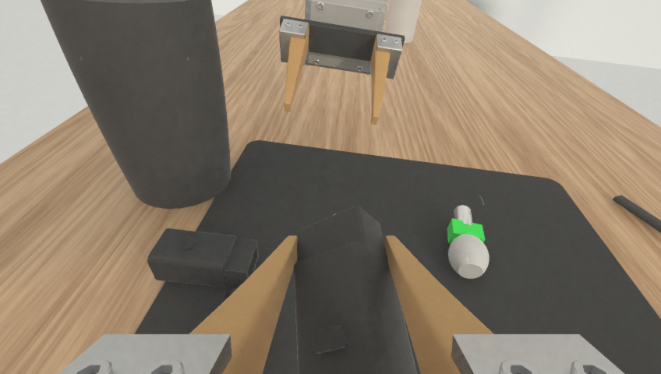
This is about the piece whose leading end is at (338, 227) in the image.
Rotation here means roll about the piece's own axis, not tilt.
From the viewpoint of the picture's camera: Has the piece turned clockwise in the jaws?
No
